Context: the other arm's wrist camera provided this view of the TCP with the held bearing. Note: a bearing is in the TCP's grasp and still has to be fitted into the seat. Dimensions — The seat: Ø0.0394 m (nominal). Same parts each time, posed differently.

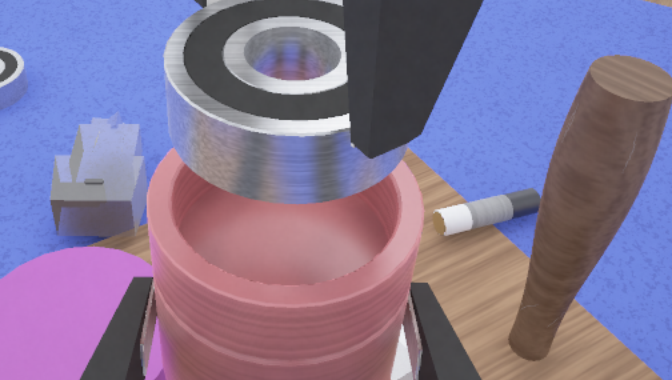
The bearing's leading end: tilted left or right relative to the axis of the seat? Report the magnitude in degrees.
0.0°
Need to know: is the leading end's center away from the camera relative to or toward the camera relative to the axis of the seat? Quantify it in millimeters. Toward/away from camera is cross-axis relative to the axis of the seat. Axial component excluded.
0 mm
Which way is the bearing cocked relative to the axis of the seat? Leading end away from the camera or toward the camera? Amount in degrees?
0.0°
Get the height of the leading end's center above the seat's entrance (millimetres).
17

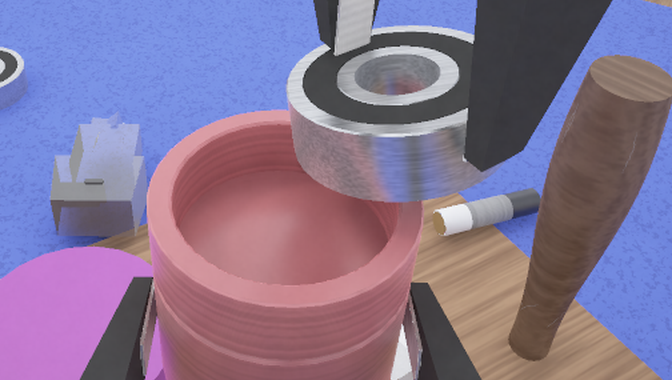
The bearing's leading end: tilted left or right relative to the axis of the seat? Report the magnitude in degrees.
10.4° right
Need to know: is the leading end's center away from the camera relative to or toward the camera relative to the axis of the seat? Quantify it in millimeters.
13 mm away
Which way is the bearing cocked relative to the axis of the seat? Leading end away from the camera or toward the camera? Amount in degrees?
5.8° toward
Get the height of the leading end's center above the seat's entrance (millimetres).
5

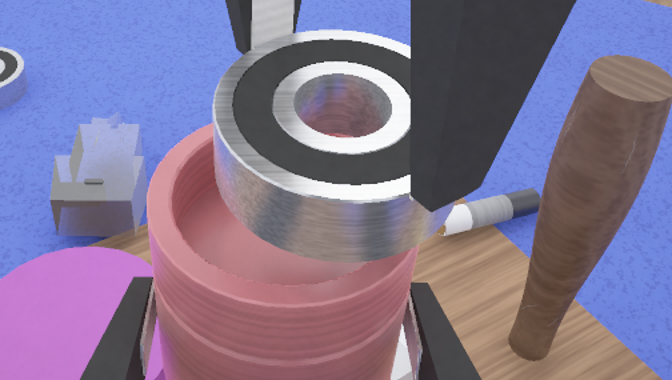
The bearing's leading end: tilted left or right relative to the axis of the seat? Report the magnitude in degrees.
0.4° left
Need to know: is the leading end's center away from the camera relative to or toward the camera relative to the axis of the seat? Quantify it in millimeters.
4 mm toward
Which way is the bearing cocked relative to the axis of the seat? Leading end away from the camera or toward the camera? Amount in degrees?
3.3° away
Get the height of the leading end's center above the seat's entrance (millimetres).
11

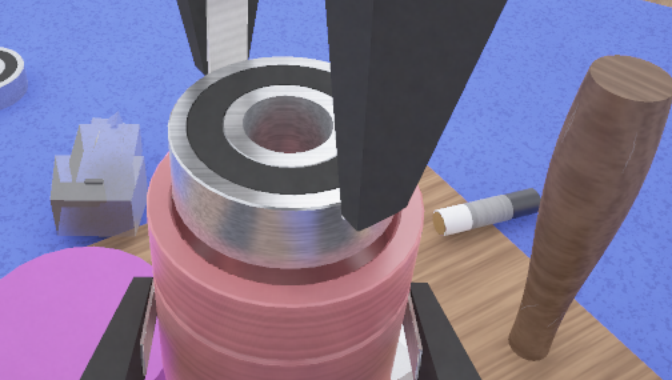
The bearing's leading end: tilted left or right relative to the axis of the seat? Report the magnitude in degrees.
0.0°
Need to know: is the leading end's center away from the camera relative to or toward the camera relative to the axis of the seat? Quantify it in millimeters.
0 mm
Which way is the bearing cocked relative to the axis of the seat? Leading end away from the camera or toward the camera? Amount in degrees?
0.2° away
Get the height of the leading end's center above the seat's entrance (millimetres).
3

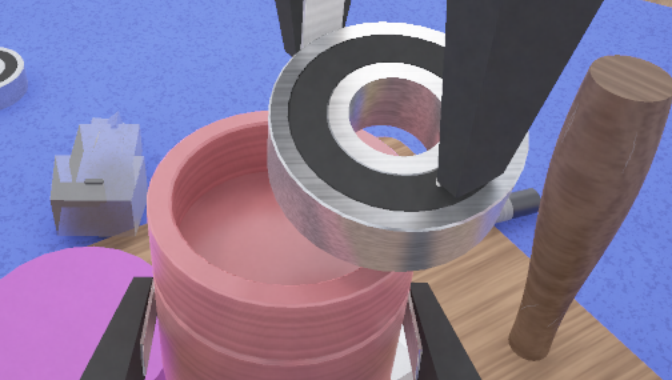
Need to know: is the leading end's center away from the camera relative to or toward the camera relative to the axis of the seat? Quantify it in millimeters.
1 mm toward
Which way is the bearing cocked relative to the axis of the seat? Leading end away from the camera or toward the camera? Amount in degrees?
15.1° away
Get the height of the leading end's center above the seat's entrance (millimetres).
10

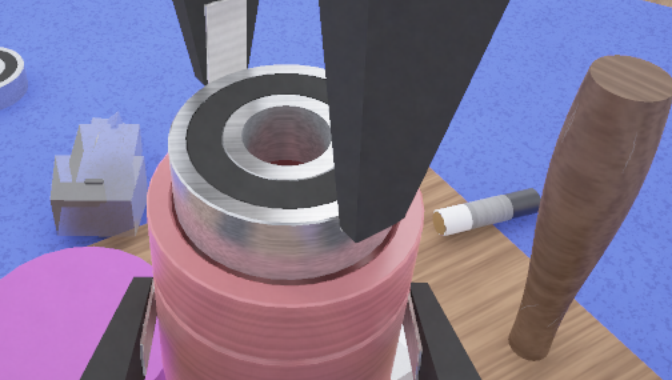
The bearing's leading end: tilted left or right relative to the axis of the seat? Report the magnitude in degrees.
1.5° right
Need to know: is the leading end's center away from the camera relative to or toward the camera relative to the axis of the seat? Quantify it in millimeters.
0 mm
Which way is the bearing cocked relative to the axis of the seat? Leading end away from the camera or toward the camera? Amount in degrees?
2.1° away
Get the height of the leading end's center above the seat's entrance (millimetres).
1

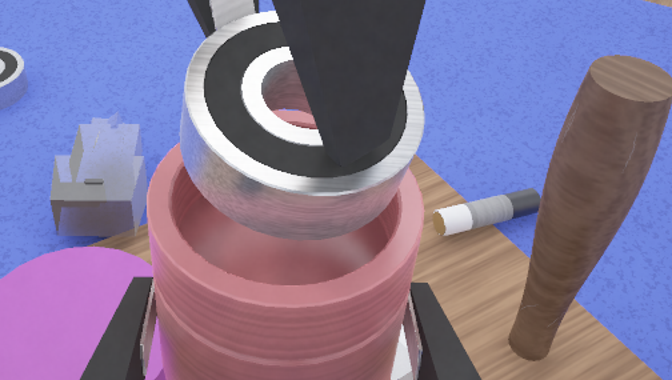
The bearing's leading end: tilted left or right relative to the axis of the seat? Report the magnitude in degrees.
7.9° left
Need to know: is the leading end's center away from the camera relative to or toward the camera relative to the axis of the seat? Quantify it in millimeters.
4 mm away
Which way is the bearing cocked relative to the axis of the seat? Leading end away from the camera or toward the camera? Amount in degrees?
11.2° away
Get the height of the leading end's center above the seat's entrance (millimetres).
8

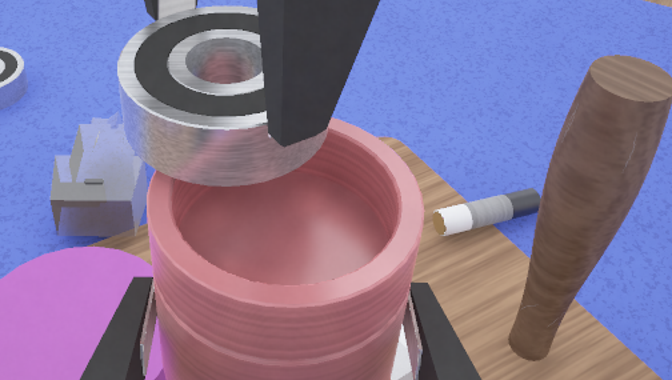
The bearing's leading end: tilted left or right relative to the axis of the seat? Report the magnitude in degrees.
0.0°
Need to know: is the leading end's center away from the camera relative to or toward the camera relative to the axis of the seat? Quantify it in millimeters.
17 mm away
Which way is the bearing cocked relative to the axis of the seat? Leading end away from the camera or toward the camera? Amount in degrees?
0.0°
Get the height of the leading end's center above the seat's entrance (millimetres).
3
